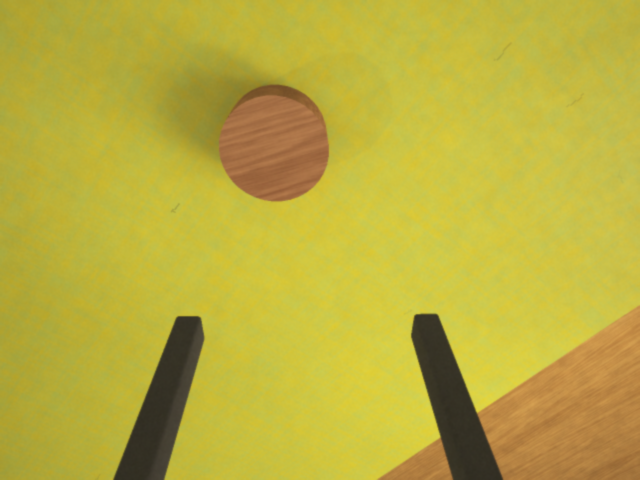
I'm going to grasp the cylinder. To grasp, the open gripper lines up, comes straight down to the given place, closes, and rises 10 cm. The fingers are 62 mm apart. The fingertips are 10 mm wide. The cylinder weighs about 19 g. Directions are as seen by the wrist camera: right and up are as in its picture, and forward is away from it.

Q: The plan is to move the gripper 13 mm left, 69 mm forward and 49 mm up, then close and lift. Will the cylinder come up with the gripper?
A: No

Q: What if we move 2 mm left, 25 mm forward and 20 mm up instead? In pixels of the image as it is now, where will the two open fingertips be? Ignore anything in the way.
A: [215, 255] and [390, 254]

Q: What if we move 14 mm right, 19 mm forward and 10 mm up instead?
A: [258, 288] and [439, 286]

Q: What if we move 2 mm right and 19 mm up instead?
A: [210, 263] and [419, 261]
